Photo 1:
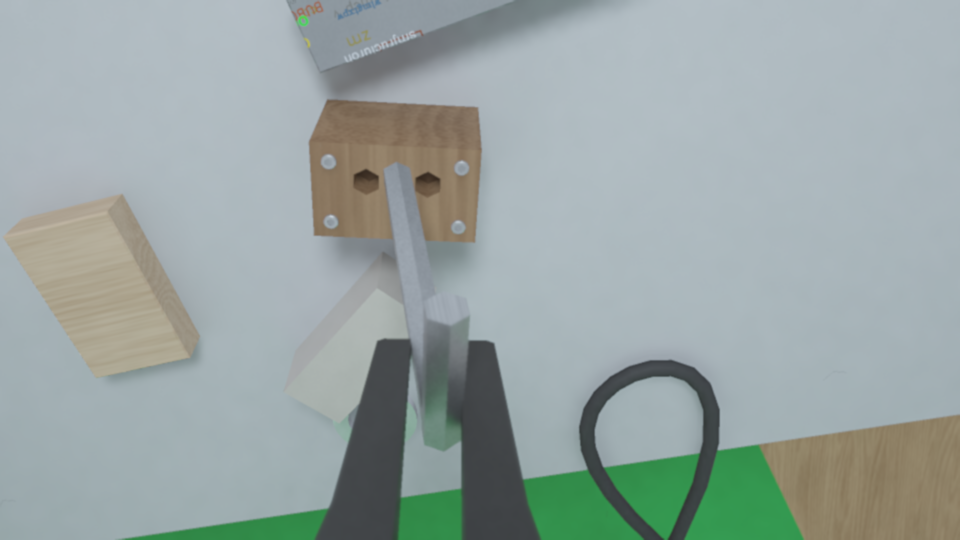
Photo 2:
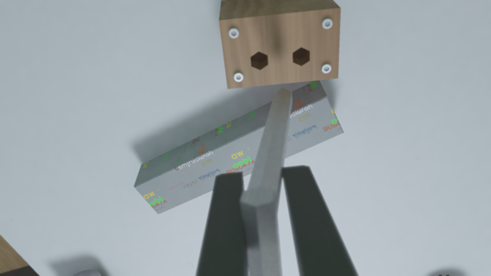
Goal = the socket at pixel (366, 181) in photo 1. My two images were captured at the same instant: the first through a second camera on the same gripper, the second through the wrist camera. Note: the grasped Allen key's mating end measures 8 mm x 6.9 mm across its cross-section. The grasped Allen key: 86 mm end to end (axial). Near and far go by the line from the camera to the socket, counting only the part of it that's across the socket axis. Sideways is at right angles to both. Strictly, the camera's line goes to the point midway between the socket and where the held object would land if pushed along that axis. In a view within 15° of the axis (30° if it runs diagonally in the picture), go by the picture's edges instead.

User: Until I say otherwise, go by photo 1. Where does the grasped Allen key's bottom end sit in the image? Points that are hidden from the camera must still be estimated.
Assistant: (396, 173)
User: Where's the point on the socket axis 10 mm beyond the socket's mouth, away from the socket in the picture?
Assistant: (362, 197)
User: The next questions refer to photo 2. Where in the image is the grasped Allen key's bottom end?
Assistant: (283, 96)
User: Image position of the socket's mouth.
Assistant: (301, 56)
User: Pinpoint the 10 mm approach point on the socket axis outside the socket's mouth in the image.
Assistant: (305, 65)
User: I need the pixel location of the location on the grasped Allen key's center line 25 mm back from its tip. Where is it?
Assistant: (279, 117)
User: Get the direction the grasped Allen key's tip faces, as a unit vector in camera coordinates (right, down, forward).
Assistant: [0.16, -0.39, 0.91]
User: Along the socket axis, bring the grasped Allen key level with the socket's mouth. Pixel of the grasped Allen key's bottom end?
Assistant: (279, 81)
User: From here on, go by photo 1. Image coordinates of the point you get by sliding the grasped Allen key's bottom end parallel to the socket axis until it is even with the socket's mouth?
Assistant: (400, 150)
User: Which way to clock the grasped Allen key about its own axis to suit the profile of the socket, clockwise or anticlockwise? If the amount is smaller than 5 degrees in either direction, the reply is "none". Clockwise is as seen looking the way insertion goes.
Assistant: none
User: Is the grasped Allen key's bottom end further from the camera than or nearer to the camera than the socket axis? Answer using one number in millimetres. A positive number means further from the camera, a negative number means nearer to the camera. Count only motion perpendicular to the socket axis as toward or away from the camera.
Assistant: -11.7
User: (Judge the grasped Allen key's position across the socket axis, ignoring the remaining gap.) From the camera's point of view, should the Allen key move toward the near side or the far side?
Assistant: Toward the far side.
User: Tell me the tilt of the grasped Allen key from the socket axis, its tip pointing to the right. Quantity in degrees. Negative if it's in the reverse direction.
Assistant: -10.9
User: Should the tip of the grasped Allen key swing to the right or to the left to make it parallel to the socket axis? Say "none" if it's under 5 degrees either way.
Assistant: Right
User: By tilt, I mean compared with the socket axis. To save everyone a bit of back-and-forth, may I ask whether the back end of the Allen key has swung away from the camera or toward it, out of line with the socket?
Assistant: Away
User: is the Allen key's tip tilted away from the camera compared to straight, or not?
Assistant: no
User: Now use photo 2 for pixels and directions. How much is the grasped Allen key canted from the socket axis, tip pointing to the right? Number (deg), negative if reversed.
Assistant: 6.6
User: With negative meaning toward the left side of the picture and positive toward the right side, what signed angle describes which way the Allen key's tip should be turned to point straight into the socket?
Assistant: -6.6°
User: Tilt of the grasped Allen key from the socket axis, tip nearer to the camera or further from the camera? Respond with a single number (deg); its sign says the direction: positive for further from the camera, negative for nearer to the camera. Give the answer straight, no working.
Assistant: 11.3
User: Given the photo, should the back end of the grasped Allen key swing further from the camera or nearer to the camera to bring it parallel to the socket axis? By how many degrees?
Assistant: Further, 11.3 degrees
